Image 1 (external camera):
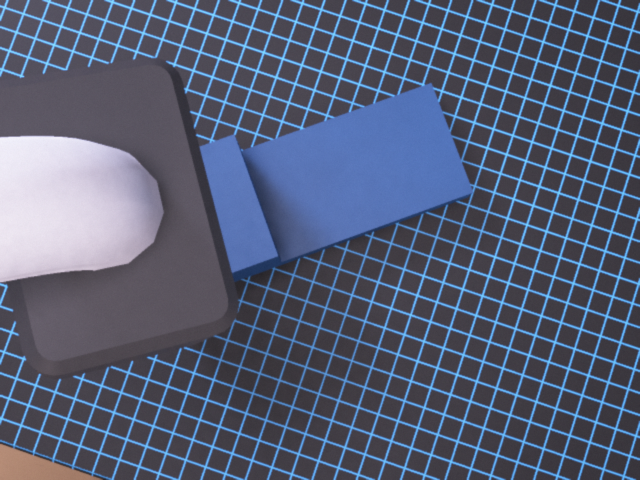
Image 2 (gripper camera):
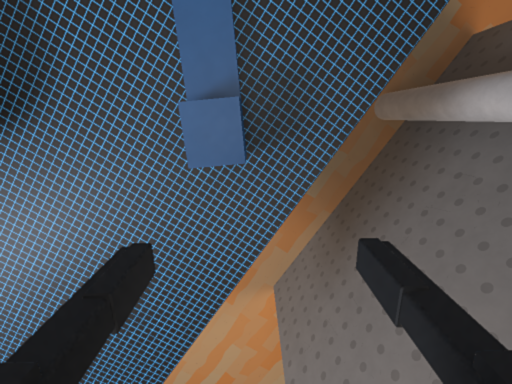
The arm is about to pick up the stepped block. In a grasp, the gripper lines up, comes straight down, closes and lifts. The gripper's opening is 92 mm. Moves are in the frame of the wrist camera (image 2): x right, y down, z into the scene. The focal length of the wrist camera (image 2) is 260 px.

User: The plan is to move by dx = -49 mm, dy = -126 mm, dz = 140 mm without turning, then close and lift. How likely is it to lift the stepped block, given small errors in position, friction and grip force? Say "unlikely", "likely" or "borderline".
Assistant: borderline

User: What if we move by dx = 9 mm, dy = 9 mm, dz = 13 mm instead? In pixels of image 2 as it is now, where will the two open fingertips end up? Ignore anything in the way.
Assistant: [182, 269] and [364, 265]

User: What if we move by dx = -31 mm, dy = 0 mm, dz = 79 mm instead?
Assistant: [154, 231] and [275, 229]

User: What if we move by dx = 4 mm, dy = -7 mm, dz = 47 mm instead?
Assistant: [190, 229] and [334, 225]
